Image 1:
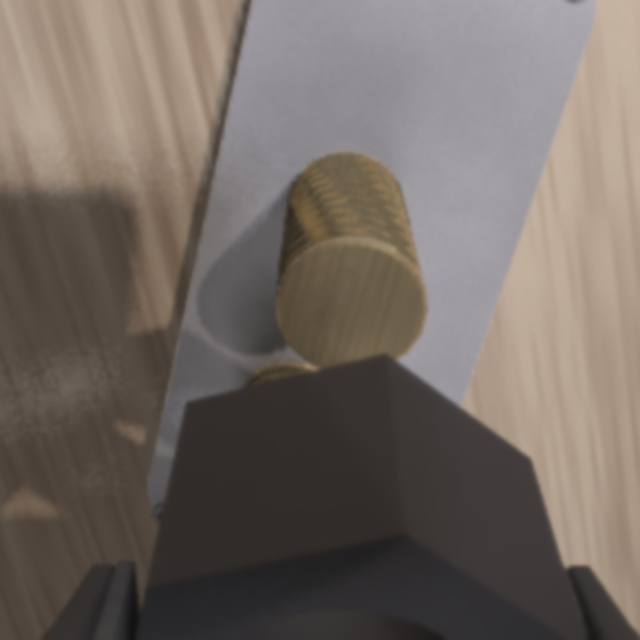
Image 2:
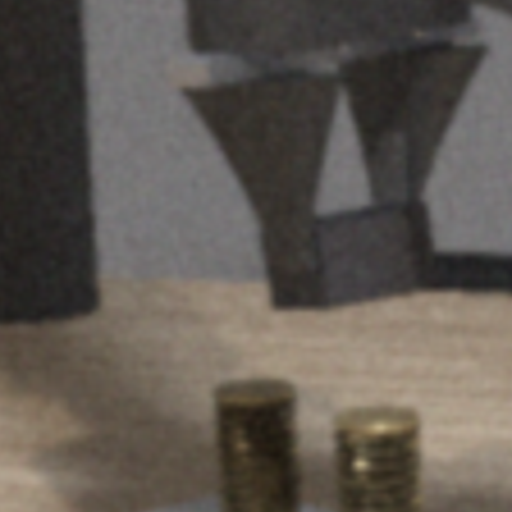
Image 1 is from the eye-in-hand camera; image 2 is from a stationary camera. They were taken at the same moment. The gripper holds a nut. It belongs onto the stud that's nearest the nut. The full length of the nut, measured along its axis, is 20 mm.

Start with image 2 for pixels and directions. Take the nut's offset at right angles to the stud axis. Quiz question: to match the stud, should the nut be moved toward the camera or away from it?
Toward it
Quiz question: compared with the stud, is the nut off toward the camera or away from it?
Away from it
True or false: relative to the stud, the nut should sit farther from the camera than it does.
False
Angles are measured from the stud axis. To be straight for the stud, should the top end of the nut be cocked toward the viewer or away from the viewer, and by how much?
Toward the viewer, 5°
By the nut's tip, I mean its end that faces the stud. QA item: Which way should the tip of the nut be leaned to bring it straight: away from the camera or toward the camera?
The tip should be leaned 5° away from the camera.
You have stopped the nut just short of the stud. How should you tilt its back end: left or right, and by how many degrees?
Right, 7°
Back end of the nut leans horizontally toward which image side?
Left
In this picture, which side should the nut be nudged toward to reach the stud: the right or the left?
It should be nudged toward the right.
